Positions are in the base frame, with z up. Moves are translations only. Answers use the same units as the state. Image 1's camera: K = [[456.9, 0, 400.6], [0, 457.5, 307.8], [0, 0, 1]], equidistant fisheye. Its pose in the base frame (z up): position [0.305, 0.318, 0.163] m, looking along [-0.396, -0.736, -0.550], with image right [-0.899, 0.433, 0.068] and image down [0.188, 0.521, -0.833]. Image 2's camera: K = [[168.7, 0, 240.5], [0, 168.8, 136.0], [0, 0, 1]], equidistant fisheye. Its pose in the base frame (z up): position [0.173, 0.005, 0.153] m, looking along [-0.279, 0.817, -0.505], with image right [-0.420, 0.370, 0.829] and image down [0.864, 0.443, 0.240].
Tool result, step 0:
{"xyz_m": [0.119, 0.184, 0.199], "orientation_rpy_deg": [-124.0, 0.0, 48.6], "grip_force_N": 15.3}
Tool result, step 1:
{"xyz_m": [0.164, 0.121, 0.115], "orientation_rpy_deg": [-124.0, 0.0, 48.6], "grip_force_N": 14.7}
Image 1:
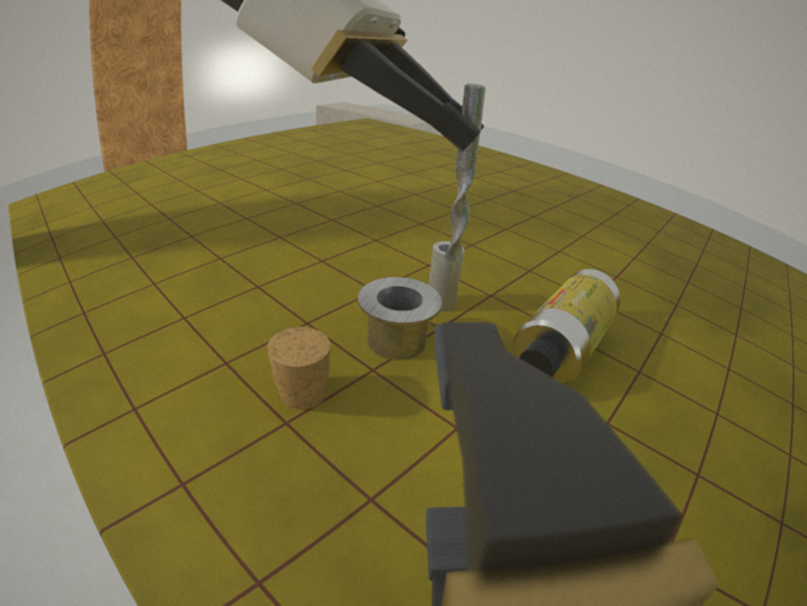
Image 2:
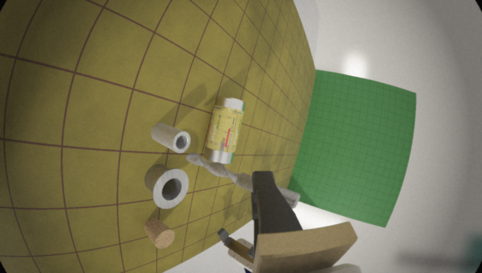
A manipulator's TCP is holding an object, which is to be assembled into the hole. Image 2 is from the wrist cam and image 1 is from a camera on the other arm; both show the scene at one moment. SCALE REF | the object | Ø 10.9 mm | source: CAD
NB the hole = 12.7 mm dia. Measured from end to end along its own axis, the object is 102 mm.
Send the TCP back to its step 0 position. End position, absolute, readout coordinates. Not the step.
[0.119, 0.184, 0.199]

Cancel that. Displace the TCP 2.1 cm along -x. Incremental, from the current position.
[-0.021, 0.000, 0.000]
